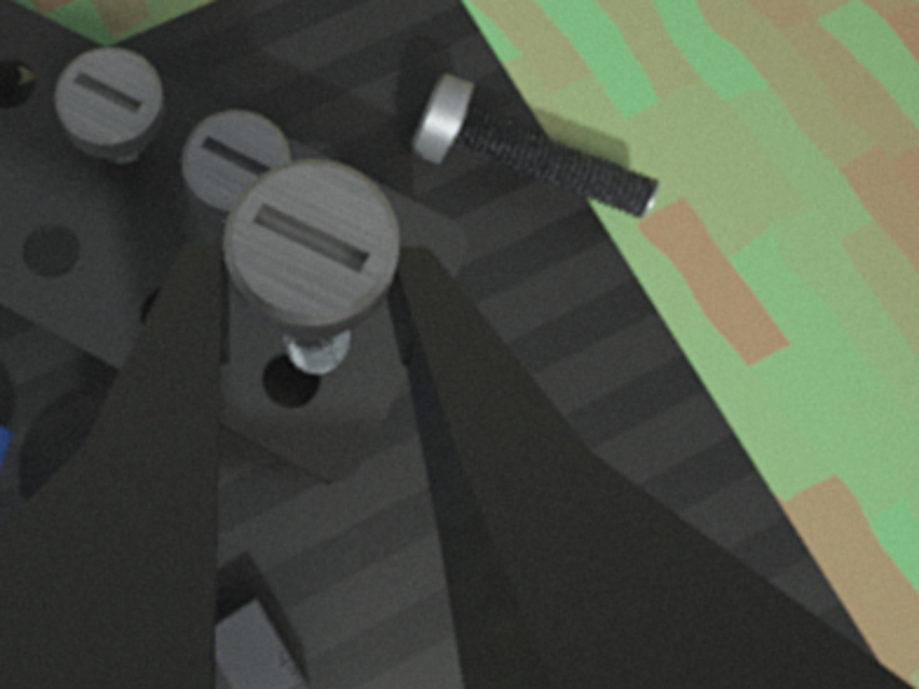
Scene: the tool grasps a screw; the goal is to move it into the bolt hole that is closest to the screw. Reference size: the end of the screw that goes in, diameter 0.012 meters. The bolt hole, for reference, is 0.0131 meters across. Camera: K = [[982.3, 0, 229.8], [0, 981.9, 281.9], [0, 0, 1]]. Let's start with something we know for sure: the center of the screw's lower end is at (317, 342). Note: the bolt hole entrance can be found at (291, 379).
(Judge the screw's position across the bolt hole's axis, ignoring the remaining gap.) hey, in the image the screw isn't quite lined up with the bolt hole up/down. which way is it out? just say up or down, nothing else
up
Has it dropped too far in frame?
No
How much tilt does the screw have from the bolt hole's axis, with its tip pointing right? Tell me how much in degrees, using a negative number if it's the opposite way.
6
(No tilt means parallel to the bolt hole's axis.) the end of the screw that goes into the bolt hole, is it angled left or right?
right
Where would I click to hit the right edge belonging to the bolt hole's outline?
(320, 379)
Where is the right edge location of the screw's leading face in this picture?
(347, 342)
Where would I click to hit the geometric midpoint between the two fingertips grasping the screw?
(305, 254)
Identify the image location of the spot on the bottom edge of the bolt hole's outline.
(291, 408)
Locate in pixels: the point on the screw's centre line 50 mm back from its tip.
(312, 266)
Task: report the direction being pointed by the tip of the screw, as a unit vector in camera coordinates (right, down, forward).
[0.10, 0.27, 0.96]
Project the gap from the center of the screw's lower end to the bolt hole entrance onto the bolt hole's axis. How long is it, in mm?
Hard to tell from nearly end-on: about 28 to 51 mm. A look from the side would help.
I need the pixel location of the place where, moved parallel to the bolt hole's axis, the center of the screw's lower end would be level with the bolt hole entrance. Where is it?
(303, 374)
